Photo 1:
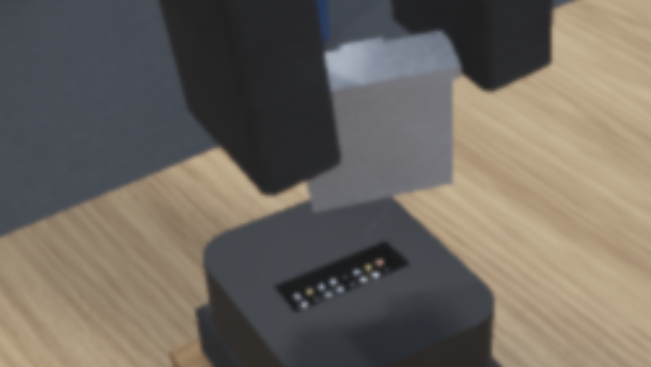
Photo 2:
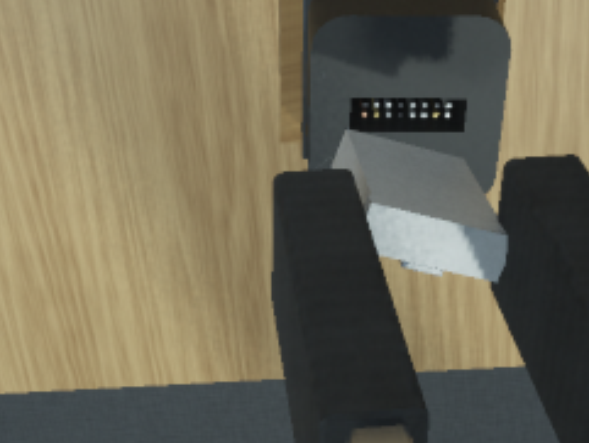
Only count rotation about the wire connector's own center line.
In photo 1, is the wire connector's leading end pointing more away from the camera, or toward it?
Away
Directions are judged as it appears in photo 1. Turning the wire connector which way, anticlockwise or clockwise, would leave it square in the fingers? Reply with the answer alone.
Anticlockwise
